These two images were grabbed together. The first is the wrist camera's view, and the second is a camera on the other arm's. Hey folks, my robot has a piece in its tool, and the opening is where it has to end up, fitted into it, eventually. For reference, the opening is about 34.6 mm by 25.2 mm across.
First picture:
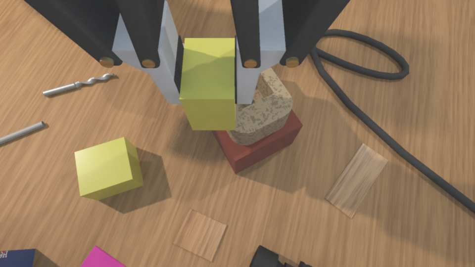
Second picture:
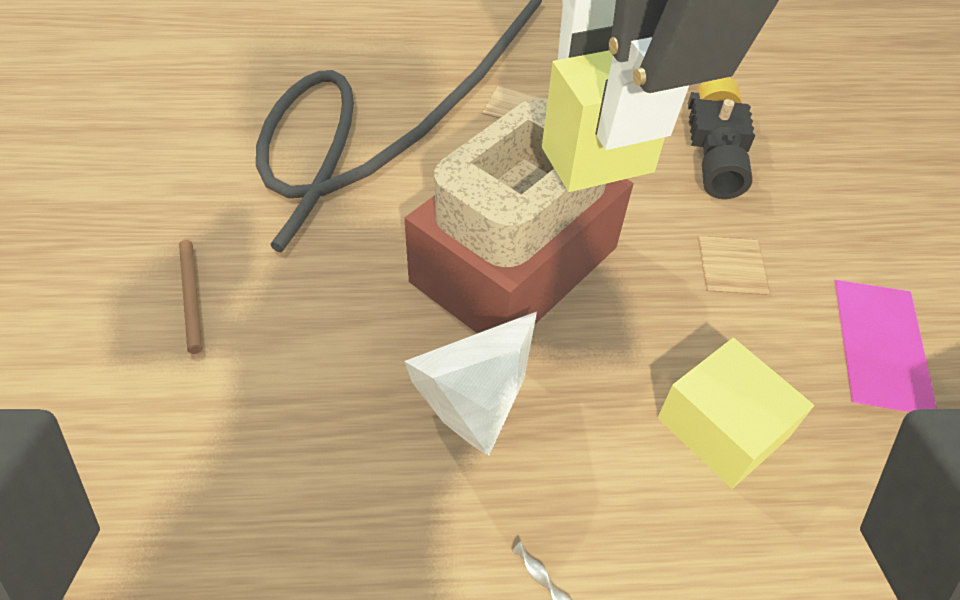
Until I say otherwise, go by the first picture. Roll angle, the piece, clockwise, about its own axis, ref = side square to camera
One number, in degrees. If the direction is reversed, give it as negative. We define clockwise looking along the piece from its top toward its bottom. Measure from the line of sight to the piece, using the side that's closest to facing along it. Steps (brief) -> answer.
Across its bottom, its midline runs from (194, 103) to (235, 103)
Square to the camera, that would run from (194, 107) to (235, 100)
So it's rolled about 10° clockwise
Answer: 10
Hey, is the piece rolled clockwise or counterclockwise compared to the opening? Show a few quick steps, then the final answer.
Across its bottom, its midline runs from (194, 103) to (235, 103)
Matched to the opening, that would run from (196, 112) to (232, 95)
So it's rolled about 29° clockwise
Answer: Clockwise
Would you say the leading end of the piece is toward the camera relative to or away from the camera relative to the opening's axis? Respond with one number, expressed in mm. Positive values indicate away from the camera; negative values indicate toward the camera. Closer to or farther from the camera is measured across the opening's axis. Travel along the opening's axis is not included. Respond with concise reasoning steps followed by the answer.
The first picture: bottom at (214, 103), opening at (243, 80)
The second picture: bottom at (597, 159), opening at (525, 155)
Let g be the gap along the axis, d the offset away from the first picture's camera, and s the offset to the right in the first picture
s ≈ -18.9 mm
In the first picture it looks -14.2 mm out along the axis: 0.54 g + 0.84 d + 0.08 s = -14.2
In the second picture it looks 1.0 mm out along the axis: 0.75 g - 0.32 d + 0.58 s = 1.0
Solving: g = 7.5 mm, d = -19.9 mm
Answer: -19.9
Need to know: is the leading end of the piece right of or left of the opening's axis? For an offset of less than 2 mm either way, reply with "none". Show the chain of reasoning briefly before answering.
Bottom at (214, 103), opening at (243, 80)
Gap along the axis ≈ 7.5 mm
Pushed straight in, it lands at (215, 109)
Its miss has a component of 29.5 px left
Scale that way ≈ 1.56 px/mm
Offset = 29.5 / 1.56 = 18.9 mm
Answer: Left
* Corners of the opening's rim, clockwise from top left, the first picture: (214, 69), (247, 54), (274, 93), (239, 110)
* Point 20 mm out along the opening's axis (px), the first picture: (244, 62)
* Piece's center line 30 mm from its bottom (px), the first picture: (210, 75)
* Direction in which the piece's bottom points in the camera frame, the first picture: [0.00, 0.36, 0.93]
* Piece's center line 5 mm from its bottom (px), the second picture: (599, 149)
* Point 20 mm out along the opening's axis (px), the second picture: (529, 112)
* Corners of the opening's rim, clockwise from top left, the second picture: (469, 162), (528, 119), (578, 148), (521, 194)
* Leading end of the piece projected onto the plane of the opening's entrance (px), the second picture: (594, 174)
